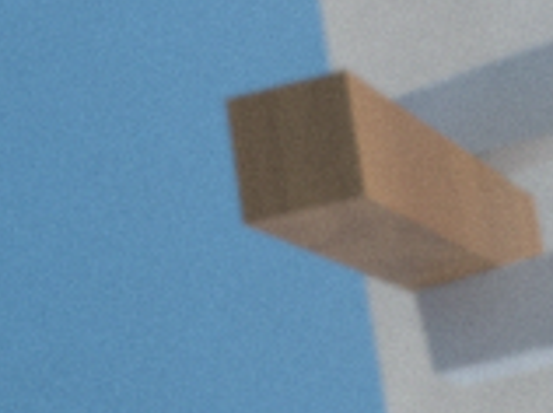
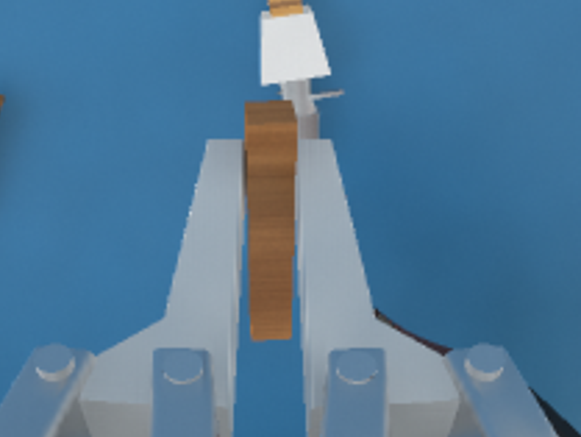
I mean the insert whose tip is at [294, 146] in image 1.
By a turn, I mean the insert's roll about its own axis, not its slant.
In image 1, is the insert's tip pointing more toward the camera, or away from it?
Toward
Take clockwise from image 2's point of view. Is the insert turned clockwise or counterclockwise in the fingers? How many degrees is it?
Counterclockwise, 4.4°
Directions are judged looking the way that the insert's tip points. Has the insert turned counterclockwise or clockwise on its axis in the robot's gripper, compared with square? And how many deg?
Counterclockwise, 4.4°
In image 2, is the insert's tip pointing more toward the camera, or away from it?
Away
